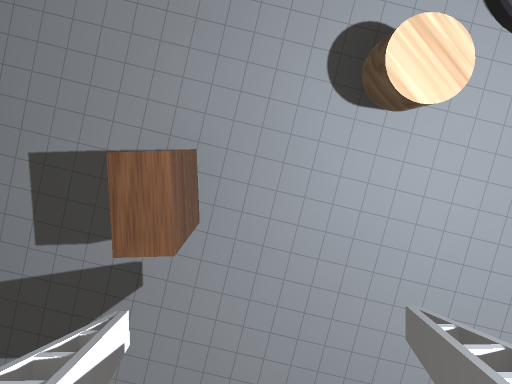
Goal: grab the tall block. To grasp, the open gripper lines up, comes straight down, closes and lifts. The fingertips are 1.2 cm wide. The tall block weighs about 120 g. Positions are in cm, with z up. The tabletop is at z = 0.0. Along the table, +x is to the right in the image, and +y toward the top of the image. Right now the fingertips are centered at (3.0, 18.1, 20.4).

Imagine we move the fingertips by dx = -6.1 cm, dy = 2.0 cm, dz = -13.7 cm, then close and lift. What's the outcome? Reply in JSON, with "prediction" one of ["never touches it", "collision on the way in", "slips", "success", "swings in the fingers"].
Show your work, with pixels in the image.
Open fingertips: (90, 210) and (238, 207)
Their height above the table: 6.7 cm
Way in: clear.
The fingers overlap it by 4.3 cm from their tips.
Width at the pads: 3.3 cm
Once gripped, the pads press on it head-on.
Weight: about 120 g
Center of mass: (161, 194), 0.8 cm horizontally from the middle of where it's gripped
The pads can hold that.
Answer: {"prediction": "success"}
